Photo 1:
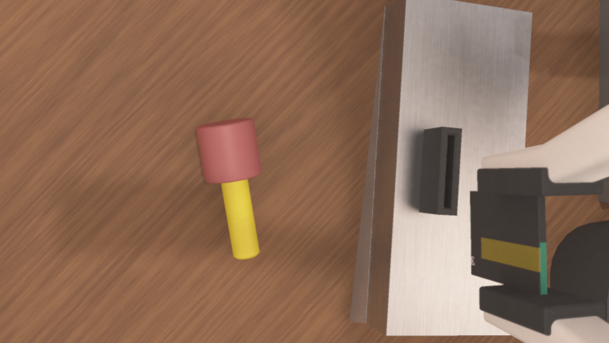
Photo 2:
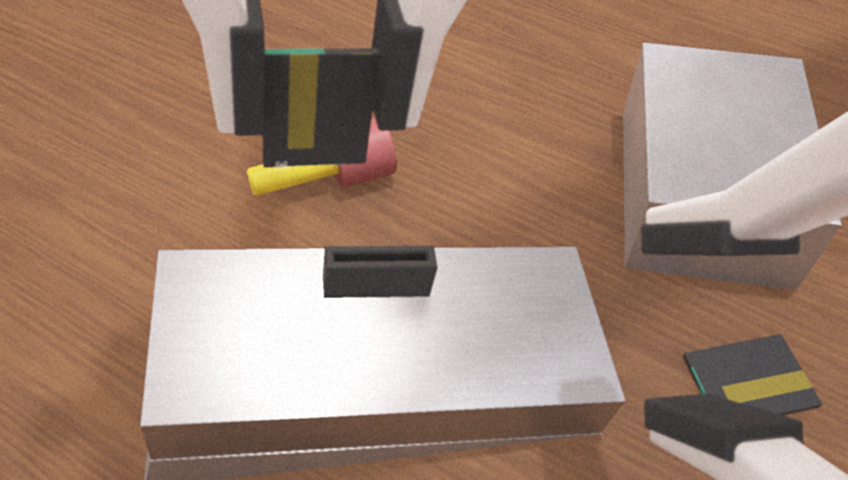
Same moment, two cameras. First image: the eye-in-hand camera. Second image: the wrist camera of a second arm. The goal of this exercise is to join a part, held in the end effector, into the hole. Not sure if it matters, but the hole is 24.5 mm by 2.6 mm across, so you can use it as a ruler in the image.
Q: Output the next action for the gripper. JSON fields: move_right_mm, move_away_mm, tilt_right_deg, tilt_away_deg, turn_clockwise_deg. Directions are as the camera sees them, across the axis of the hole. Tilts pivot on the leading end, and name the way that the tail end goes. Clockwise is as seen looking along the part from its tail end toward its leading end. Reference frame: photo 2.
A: {"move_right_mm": 19.0, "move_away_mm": -3.5, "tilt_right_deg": 0, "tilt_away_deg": -1, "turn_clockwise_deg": 5}
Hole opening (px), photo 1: (450,171)
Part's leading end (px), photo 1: (473,232)
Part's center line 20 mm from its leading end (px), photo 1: (513,239)
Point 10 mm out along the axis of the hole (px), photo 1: (465,171)
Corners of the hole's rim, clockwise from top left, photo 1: (448,134), (455,135), (451,208), (444,207)
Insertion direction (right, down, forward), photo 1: [-0.27, 0.01, 0.96]
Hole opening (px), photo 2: (381,256)
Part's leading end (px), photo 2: (314,163)
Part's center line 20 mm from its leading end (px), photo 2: (318,96)
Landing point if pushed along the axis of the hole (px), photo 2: (310,237)
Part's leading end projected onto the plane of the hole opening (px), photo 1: (429,225)
